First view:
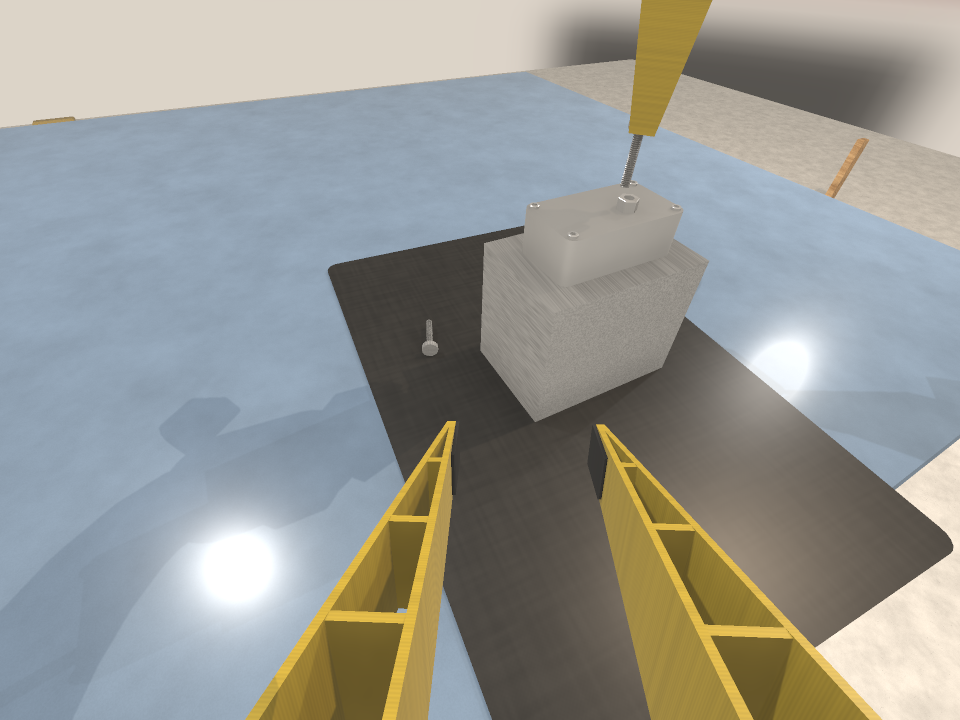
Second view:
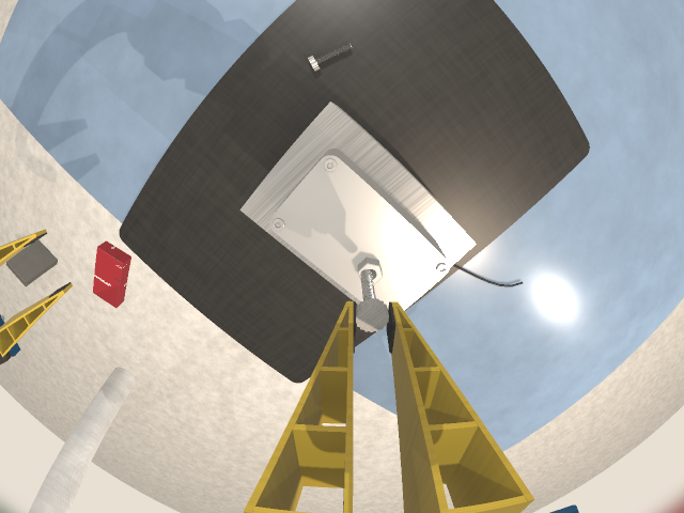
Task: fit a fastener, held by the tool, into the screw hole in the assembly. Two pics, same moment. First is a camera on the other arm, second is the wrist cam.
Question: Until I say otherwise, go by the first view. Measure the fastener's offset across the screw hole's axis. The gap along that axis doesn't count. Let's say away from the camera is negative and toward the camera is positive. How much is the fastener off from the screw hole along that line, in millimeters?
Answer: +2.8 mm
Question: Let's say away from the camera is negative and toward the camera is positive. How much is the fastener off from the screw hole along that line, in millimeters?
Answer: +2.8 mm
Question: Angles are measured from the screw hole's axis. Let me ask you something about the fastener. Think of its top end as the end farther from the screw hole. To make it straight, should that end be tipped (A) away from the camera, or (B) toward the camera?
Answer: B
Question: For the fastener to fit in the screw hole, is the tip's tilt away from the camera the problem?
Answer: No
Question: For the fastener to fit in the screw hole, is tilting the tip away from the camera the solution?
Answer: Yes
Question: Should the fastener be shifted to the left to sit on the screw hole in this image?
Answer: No
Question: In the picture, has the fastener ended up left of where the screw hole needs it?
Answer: Yes
